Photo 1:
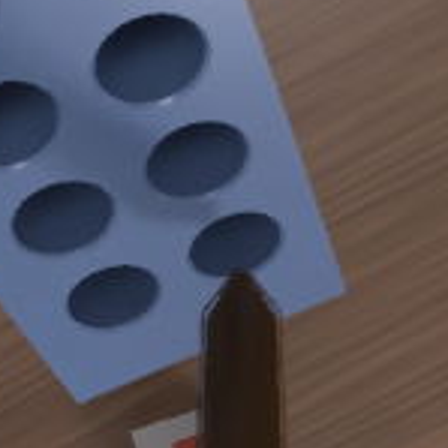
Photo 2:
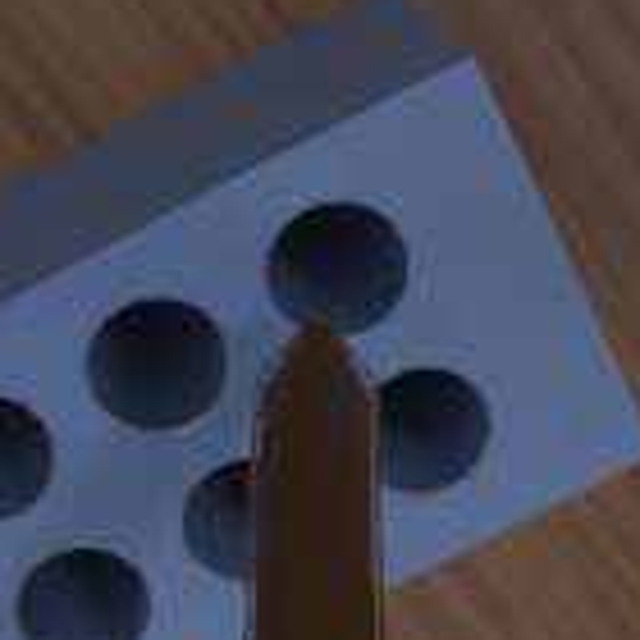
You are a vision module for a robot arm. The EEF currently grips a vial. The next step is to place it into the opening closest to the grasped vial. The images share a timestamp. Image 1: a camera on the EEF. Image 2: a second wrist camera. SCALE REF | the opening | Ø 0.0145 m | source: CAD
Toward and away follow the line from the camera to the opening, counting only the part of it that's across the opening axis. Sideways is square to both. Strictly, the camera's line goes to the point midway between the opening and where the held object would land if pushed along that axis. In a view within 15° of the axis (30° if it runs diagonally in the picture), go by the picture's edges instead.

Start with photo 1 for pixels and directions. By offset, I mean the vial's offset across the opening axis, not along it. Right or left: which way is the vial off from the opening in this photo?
It's off to the left.
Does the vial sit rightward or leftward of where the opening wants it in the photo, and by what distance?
Leftward, 0.8 mm
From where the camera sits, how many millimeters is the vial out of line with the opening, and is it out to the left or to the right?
0.8 mm, to the left
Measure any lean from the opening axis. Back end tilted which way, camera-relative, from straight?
Toward the camera.
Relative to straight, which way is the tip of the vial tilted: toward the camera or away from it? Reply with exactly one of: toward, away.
away
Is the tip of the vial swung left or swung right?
It's swung right.
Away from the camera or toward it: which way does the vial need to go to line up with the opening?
away
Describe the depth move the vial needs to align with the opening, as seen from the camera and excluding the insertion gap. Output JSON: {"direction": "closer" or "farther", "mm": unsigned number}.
{"direction": "farther", "mm": 4.2}
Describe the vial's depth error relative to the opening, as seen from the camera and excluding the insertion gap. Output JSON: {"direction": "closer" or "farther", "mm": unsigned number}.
{"direction": "closer", "mm": 4.2}
